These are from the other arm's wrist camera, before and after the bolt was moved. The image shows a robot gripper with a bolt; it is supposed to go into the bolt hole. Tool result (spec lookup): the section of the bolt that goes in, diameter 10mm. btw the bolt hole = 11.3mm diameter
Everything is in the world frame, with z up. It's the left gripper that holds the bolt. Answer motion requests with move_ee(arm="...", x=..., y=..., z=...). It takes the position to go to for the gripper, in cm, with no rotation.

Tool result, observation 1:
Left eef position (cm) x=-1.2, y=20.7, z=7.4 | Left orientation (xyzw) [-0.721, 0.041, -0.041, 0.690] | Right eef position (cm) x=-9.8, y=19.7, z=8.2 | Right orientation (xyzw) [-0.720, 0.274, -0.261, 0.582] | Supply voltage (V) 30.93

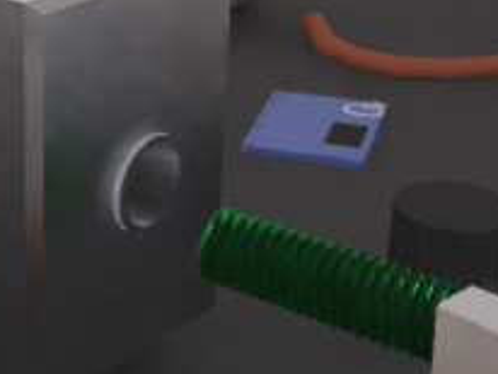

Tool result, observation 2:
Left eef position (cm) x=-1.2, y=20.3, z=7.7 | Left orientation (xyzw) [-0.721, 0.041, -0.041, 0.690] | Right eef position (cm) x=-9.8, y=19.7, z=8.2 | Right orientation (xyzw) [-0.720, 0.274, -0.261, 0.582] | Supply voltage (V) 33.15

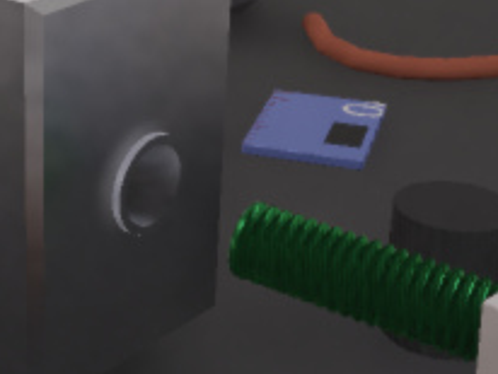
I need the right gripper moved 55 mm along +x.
move_ee(arm="right", x=-4.3, y=19.7, z=8.2)
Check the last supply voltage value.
33.15 V
